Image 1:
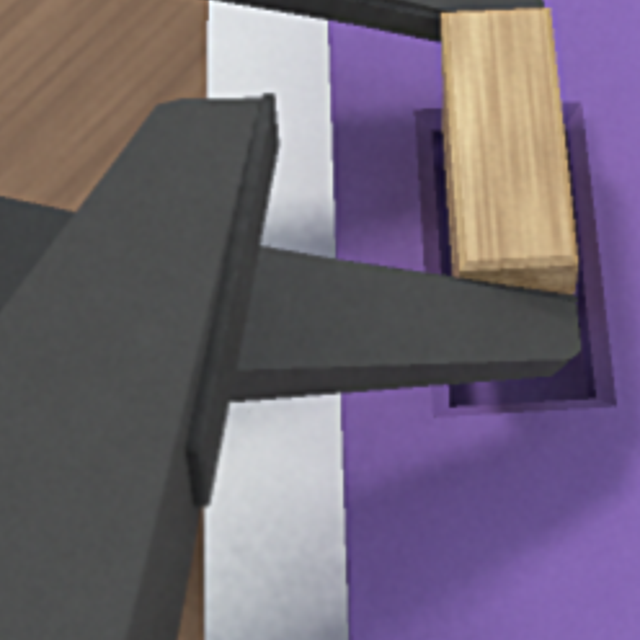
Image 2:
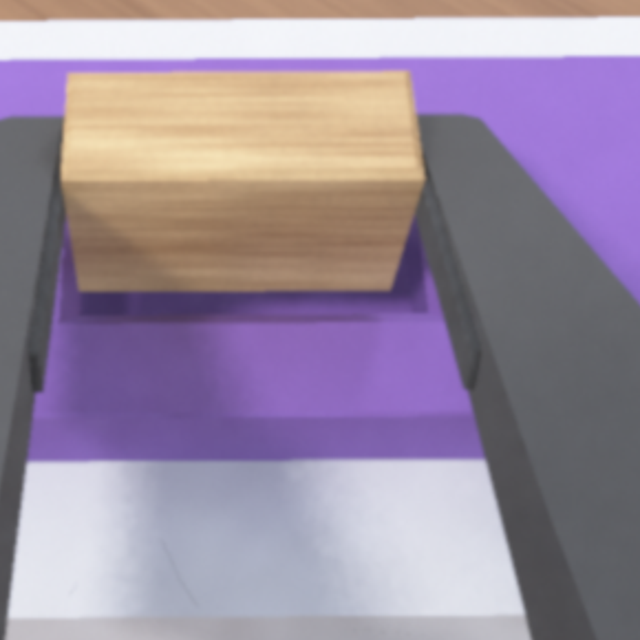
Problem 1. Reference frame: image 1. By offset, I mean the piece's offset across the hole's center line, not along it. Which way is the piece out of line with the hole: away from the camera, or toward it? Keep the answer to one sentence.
It is out of line away from the camera.
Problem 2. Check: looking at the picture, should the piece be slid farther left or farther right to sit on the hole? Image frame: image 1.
Farther right
